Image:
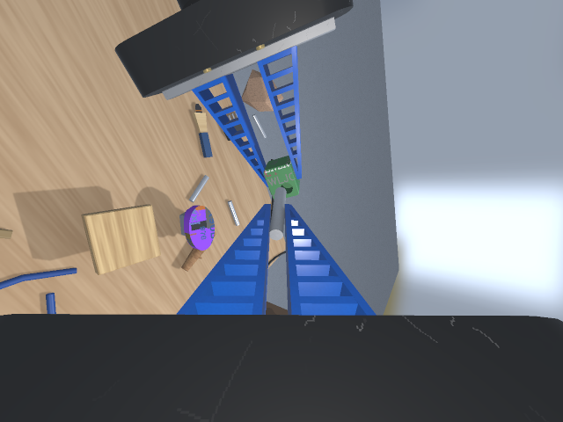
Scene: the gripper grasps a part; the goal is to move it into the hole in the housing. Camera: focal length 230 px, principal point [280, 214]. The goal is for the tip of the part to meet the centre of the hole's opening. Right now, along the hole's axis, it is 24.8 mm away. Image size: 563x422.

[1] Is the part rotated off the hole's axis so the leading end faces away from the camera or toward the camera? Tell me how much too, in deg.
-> Toward, 3°
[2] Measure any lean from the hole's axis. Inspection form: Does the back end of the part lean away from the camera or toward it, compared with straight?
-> The back end leans 3° away from the camera.
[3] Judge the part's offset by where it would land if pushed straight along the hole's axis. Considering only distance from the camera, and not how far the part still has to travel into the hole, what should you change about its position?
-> Move it farther from the camera
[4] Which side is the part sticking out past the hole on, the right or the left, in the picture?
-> left
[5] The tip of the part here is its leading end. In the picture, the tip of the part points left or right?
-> left
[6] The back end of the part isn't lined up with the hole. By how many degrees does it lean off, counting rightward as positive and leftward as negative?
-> +3°
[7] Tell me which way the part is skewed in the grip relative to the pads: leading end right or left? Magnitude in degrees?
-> Right, 4°
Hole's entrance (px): [286, 188]
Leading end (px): [280, 191]
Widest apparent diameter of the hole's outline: 12 px
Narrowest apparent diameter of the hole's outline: 11 px
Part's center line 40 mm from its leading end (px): [276, 229]
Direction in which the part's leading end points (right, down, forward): [0.06, -0.59, 0.81]
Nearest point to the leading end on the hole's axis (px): [283, 204]
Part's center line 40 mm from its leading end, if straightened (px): [272, 226]
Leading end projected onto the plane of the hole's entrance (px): [284, 177]
